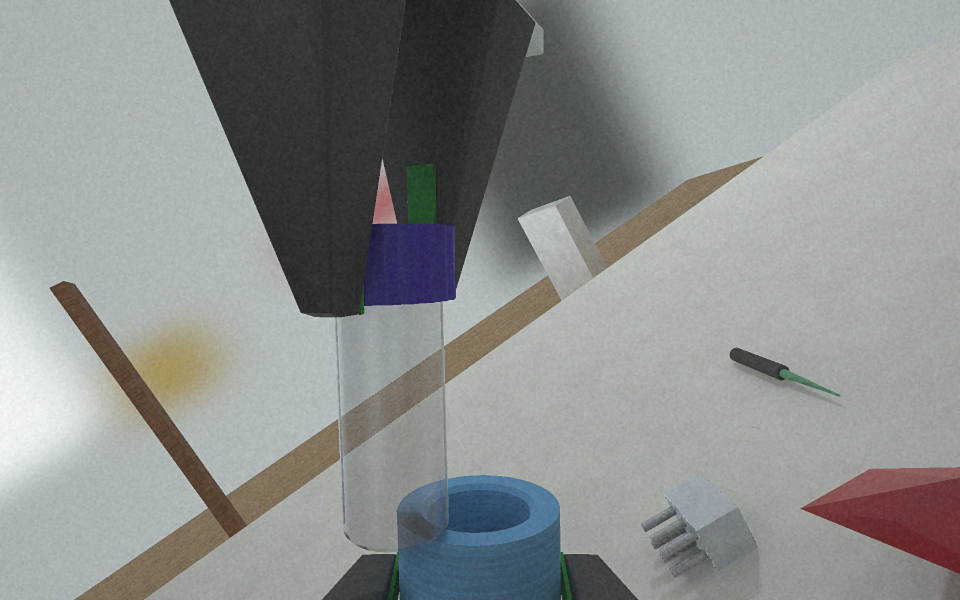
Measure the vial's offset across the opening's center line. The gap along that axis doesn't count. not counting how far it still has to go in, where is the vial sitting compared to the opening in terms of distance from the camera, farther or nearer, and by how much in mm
nearer, 8.2 mm

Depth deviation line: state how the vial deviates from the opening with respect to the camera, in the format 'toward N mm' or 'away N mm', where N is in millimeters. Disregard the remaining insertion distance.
toward 8.2 mm

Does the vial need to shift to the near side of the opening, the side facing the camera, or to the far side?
far

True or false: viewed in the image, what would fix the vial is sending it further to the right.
True

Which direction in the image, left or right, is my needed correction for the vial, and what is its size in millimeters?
Right, 14.2 mm

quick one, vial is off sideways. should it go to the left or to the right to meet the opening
to the right
